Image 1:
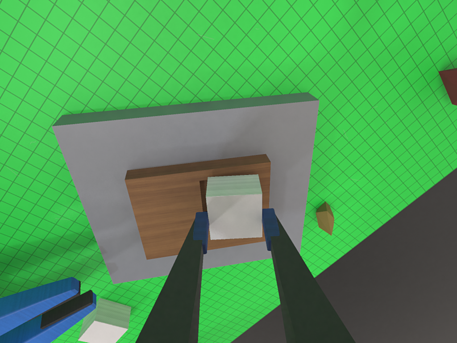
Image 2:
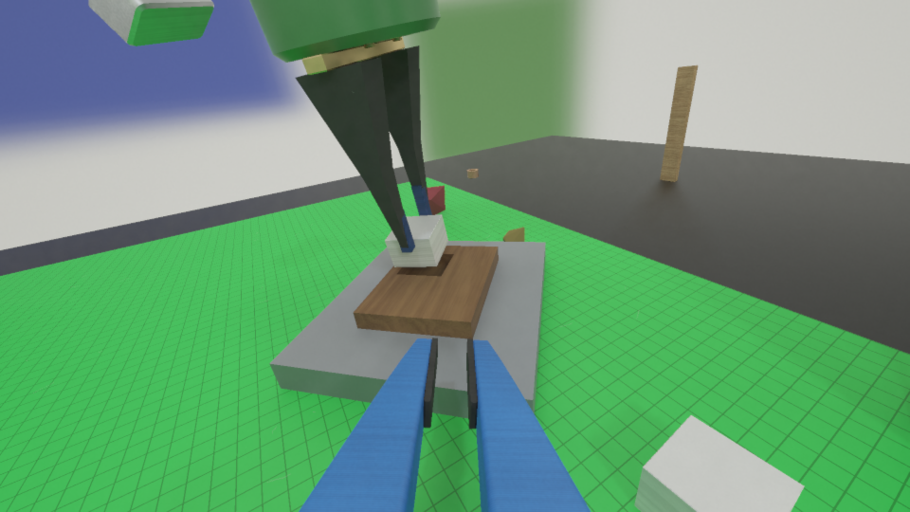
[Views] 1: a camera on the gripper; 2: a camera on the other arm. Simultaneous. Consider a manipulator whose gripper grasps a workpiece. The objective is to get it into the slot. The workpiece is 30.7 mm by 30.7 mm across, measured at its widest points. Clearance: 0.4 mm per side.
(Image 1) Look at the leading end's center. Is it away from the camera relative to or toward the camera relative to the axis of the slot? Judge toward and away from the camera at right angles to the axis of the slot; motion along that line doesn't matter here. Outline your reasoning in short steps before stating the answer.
Image 1: leading end at (234, 196), slot at (225, 197)
Image 2: leading end at (422, 253), slot at (426, 263)
Let g be the gap along the axis, d the offset away from image 1's camera, and s the offset to the right in image 1
s ≈ 5.5 mm
In image 1 it looks 0.7 mm out along the axis: 0.61 g + 0.79 d - 0.02 s = 0.7
In image 2 it looks 7.5 mm out along the axis: 0.89 g - 0.1 d + 0.44 s = 7.5
Solving: g = 5.4 mm, d = -3.1 mm
Answer: toward
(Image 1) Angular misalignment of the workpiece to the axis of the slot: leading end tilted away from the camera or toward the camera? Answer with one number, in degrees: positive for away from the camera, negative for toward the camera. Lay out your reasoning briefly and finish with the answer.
If it were straight, the workpiece would be seen about 38° from end-on
It's seen about 34° from end-on
Its tail end leans 38 - 34 = 4° toward the camera, so its leading end points away from the camera
Answer: +4
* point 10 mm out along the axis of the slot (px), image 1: (228, 207)
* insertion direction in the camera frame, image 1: [-0.17, -0.51, 0.84]
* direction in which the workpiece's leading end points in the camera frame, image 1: [-0.01, -0.48, 0.88]
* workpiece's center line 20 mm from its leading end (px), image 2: (414, 229)
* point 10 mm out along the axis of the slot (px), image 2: (424, 250)
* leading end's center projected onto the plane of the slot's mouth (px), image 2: (423, 260)
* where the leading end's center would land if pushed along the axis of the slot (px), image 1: (232, 191)
